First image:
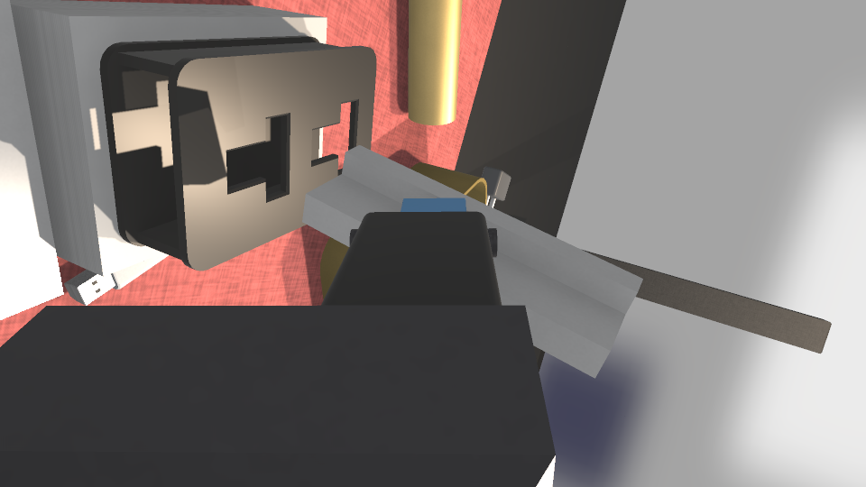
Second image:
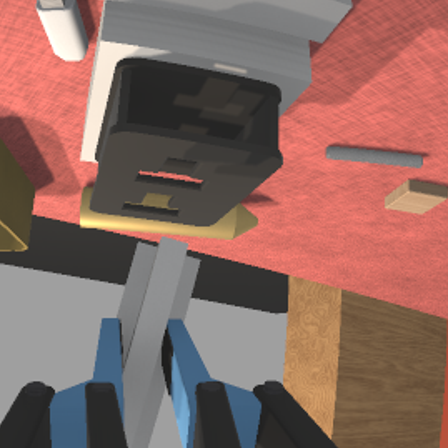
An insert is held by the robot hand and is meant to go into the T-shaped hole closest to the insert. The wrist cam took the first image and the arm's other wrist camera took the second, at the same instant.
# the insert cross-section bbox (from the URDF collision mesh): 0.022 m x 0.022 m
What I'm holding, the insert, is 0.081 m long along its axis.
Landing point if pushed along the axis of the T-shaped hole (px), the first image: [250, 169]
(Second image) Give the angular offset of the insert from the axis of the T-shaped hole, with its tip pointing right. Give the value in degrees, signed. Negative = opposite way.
11
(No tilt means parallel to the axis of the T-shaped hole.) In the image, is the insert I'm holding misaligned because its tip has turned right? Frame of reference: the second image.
Yes
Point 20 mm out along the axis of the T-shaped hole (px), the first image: [315, 179]
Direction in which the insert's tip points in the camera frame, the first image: [-0.86, -0.43, 0.28]
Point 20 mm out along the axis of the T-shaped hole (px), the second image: [172, 228]
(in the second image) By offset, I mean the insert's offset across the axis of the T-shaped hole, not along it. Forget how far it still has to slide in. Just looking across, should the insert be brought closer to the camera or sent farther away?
farther away
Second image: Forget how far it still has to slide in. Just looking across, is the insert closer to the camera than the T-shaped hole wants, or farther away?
closer
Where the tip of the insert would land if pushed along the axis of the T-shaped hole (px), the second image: [176, 169]
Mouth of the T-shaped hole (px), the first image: [260, 163]
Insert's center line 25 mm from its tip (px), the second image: [150, 320]
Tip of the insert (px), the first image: [330, 193]
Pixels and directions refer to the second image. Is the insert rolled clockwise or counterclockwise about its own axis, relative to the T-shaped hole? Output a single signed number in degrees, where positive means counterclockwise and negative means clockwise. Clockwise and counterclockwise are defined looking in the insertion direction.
6
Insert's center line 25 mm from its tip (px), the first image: [408, 233]
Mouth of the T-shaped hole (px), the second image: [176, 173]
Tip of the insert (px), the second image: [171, 247]
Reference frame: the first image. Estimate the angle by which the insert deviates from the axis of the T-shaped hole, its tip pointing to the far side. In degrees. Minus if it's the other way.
-5
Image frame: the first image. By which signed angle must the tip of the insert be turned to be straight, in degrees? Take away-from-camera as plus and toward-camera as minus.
+5°
